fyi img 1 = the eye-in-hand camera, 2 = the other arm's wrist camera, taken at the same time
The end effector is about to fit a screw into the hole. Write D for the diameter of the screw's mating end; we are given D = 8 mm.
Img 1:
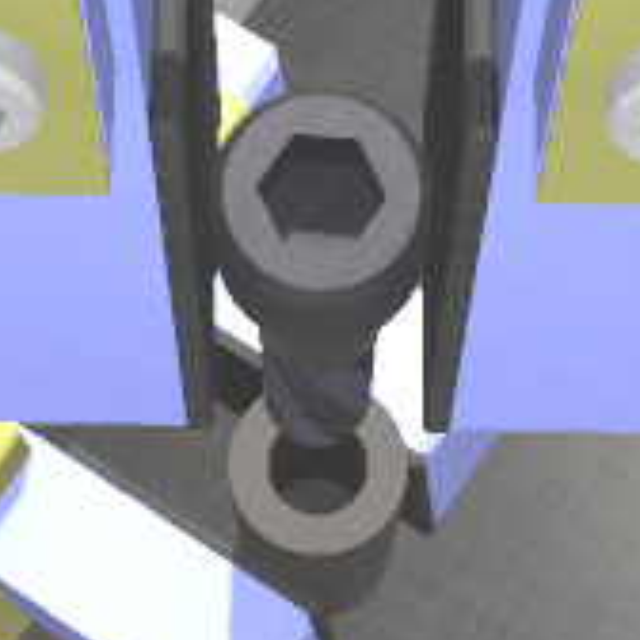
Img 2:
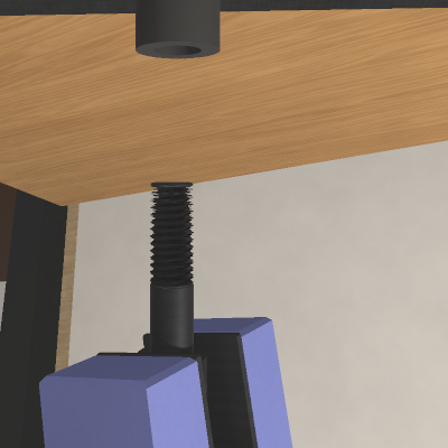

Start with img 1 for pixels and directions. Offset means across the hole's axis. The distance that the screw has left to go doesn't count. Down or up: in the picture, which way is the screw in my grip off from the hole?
down
